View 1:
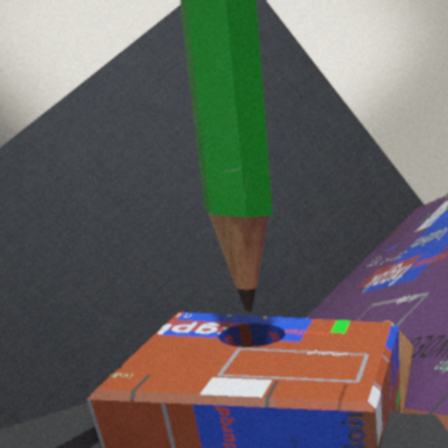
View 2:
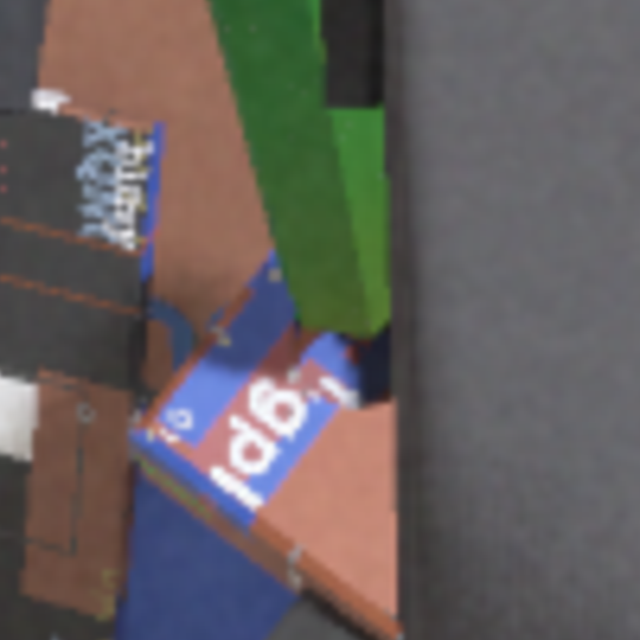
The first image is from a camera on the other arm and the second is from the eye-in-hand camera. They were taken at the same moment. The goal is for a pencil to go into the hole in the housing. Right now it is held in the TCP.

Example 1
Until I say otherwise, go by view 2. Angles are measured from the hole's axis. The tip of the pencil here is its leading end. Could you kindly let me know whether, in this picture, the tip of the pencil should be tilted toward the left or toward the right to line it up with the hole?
The tip should be tilted toward the left.
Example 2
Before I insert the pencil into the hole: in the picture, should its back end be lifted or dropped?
Dropped
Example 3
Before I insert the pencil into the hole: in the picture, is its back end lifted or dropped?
Lifted
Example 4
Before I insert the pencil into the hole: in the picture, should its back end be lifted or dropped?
Dropped
